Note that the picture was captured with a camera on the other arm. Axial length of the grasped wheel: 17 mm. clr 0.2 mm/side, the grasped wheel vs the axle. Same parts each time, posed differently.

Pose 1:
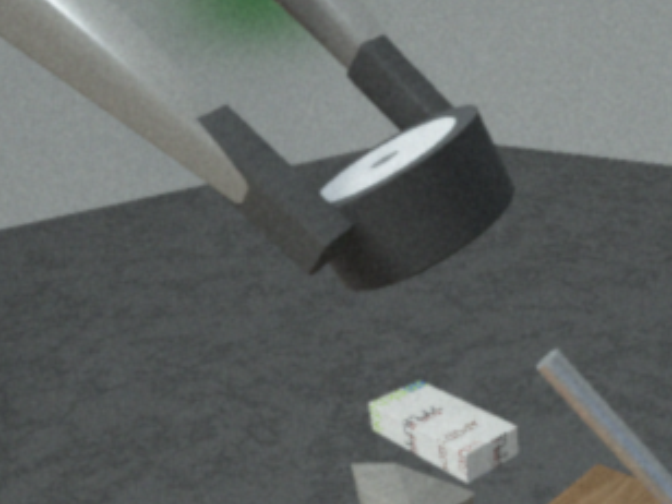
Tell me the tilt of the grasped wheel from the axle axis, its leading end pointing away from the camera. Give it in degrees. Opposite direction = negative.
17

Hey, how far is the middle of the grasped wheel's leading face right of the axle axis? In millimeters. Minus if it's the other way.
-1

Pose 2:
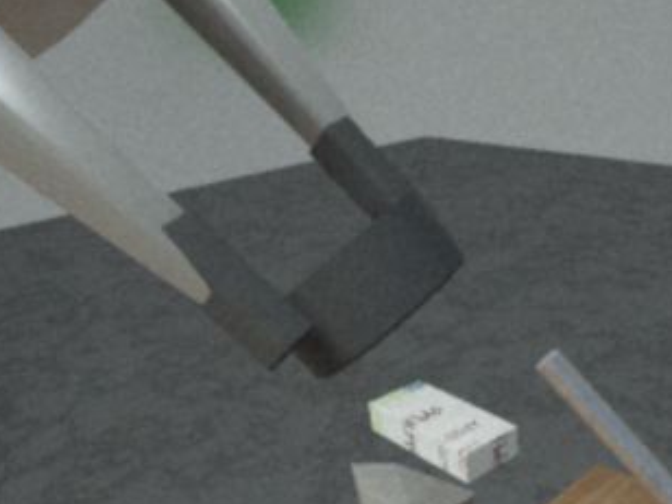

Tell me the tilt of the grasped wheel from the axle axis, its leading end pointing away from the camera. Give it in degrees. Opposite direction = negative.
4

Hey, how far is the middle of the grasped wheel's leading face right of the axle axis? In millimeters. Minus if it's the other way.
-18

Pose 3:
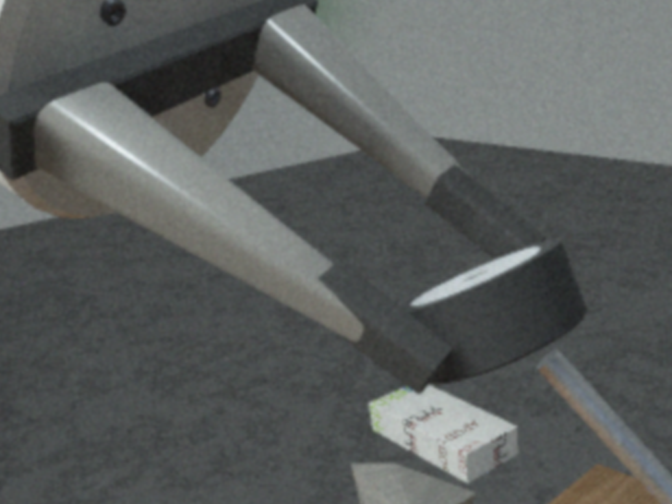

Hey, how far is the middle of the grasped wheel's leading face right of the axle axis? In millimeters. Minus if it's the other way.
-5

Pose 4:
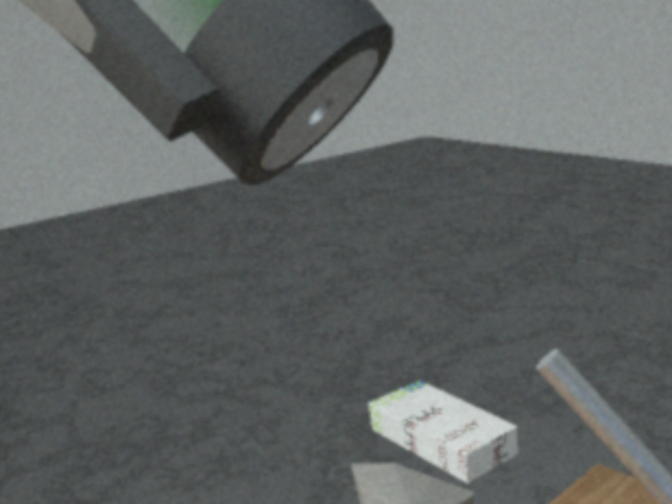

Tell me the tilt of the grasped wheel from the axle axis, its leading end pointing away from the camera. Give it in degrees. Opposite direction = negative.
0

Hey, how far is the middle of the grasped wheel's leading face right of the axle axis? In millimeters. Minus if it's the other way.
0

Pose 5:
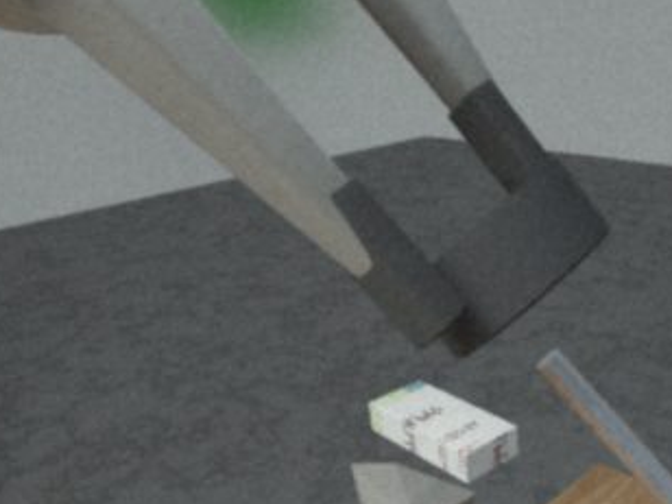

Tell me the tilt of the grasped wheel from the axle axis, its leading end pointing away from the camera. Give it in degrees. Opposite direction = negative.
-3

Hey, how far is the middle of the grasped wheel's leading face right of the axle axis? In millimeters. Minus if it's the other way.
7

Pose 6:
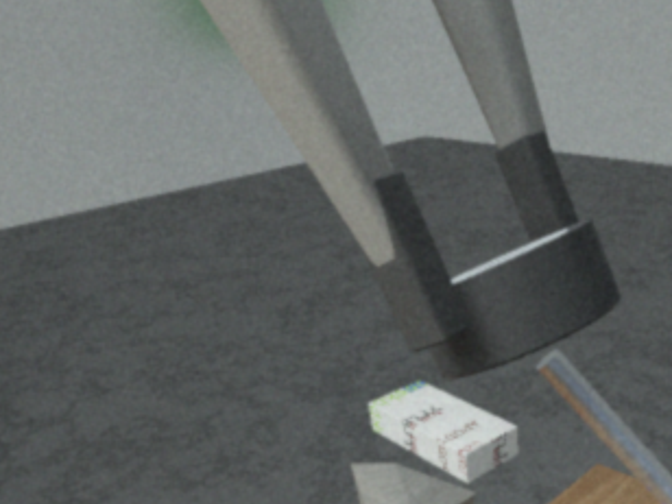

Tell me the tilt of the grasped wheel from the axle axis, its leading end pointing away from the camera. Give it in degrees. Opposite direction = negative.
-1

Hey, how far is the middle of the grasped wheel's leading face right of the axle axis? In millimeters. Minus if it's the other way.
1

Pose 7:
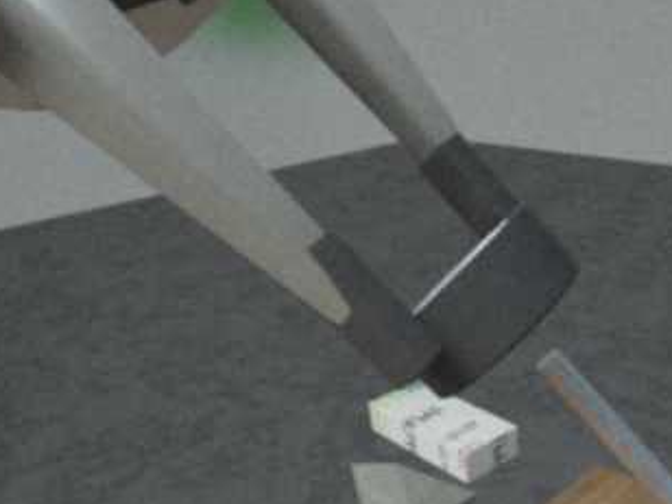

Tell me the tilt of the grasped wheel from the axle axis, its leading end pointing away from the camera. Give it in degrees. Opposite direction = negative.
-1

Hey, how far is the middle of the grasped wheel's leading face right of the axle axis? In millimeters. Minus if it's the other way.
-2

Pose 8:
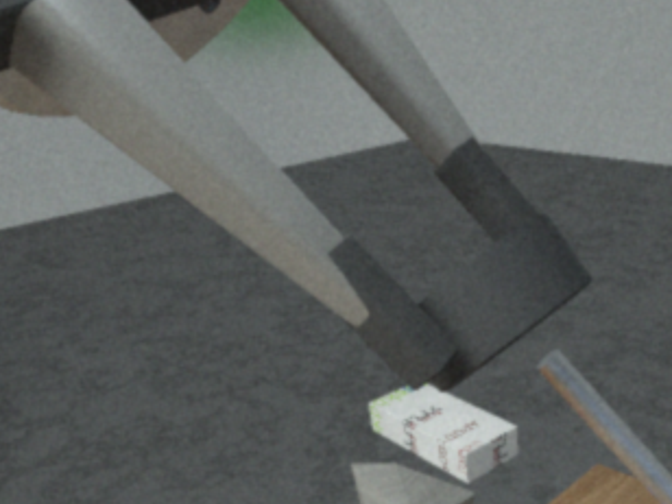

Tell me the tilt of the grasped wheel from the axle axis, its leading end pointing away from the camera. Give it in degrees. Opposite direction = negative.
-8

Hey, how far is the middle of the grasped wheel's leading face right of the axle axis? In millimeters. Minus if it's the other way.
-2
